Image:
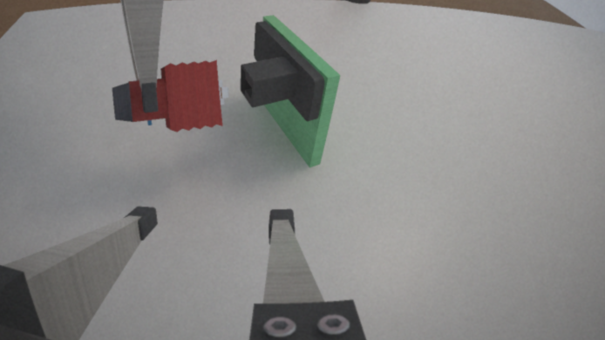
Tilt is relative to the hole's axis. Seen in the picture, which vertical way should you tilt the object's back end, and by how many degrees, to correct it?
Down, 6°
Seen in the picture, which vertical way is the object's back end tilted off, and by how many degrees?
Up, 6°
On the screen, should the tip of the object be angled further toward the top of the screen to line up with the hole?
Yes
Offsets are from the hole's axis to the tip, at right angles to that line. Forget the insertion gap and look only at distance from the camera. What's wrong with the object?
Too close to the camera.
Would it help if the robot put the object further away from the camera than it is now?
Yes
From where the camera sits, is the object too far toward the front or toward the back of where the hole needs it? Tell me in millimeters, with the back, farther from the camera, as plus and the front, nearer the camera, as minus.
-4.2 mm
